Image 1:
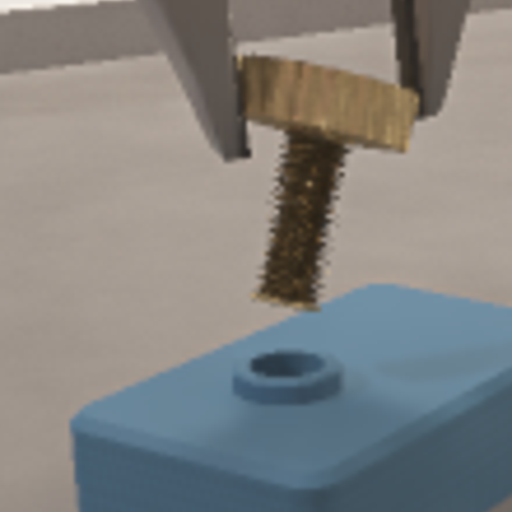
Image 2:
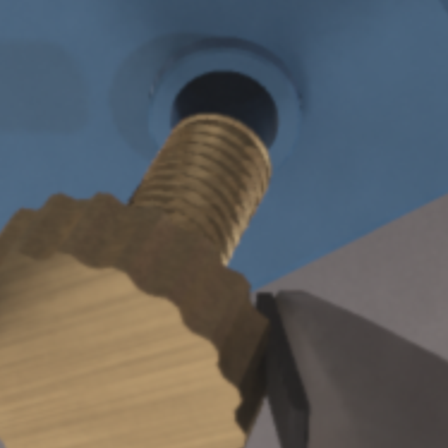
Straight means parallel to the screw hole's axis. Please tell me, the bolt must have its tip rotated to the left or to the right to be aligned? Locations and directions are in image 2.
To the left.
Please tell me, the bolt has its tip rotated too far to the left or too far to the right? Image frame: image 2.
Too far to the right.
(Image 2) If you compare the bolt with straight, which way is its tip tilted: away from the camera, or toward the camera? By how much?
Toward the camera, 11 degrees
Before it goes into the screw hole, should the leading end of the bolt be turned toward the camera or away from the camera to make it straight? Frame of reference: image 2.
away
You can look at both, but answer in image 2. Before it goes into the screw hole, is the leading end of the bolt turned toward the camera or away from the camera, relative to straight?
toward
